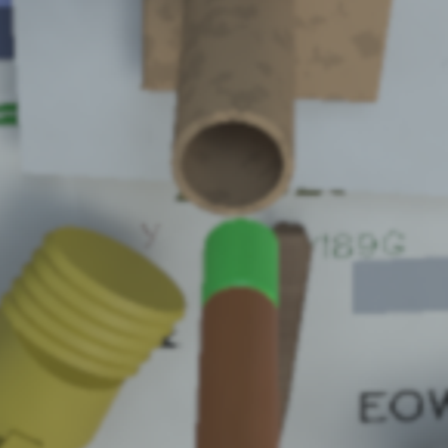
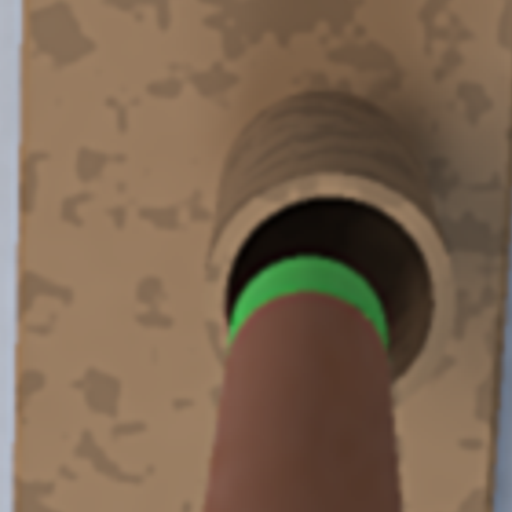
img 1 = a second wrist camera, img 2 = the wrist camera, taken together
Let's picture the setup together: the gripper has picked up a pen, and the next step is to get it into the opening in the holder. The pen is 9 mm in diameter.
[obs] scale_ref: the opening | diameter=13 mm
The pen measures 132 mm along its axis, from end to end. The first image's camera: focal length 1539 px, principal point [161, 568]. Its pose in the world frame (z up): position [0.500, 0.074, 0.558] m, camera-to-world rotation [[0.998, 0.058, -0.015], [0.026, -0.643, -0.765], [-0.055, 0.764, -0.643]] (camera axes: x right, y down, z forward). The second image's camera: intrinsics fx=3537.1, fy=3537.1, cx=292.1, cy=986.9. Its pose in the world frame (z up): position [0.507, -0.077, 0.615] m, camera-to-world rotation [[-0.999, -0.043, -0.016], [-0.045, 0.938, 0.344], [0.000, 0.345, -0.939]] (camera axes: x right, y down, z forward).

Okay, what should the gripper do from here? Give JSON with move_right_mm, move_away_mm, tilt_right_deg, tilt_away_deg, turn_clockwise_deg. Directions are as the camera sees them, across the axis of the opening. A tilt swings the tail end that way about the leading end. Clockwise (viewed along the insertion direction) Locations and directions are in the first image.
{"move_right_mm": -1.4, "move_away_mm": -0.6, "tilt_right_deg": -1, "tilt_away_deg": 0, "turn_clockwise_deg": 0}
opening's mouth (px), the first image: [232, 165]
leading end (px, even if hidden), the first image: [240, 243]
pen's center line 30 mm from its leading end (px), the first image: [237, 420]
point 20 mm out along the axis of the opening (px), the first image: [228, 267]
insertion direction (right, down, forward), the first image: [0.05, -0.76, 0.64]
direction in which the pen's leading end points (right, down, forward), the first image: [0.05, -0.77, 0.64]
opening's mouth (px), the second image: [329, 302]
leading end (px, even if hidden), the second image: [308, 333]
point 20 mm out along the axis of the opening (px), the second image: [332, 359]
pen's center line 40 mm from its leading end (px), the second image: [304, 474]
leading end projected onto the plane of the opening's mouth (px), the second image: [307, 292]
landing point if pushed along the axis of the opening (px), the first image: [243, 169]
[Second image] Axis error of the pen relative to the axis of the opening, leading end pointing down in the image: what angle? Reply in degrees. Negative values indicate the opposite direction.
0
